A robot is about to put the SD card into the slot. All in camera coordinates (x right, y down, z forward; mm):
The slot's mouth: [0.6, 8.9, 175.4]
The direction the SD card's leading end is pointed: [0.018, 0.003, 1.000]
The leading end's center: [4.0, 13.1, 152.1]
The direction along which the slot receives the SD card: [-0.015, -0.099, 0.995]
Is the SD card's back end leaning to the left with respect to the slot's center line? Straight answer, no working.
yes
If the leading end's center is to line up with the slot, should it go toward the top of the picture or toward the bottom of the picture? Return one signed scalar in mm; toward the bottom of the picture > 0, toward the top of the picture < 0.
-1.8
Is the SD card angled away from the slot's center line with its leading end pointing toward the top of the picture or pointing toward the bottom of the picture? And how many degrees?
down, 6 degrees
